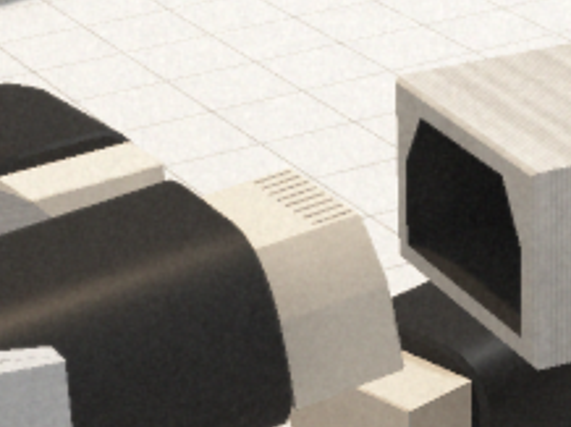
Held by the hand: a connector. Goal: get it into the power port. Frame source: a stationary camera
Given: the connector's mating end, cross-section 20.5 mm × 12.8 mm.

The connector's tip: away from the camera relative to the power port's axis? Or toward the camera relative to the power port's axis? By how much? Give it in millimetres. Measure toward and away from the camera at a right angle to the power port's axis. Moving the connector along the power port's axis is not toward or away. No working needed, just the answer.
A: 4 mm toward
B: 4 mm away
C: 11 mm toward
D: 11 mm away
B
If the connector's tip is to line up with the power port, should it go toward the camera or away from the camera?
Toward
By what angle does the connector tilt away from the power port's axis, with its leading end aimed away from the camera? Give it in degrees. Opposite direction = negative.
-3
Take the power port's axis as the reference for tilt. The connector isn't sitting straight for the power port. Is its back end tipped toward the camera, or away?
Away
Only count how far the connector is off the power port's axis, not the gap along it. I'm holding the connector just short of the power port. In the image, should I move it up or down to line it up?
up
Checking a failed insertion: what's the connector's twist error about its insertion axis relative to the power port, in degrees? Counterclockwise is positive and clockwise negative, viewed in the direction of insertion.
5°
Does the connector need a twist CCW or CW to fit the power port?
It needs a 5° twist CW.
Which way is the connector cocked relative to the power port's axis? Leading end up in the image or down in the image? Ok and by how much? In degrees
7° up
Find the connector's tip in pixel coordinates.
[339, 259]
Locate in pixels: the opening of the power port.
[461, 218]
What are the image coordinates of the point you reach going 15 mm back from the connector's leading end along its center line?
[173, 317]
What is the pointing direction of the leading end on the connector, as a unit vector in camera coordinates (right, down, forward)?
[0.89, -0.28, 0.35]
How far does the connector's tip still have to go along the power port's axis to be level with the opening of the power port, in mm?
10 mm
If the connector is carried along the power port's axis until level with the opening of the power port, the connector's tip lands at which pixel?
[444, 236]
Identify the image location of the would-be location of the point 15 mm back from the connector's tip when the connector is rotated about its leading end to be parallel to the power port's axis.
[170, 296]
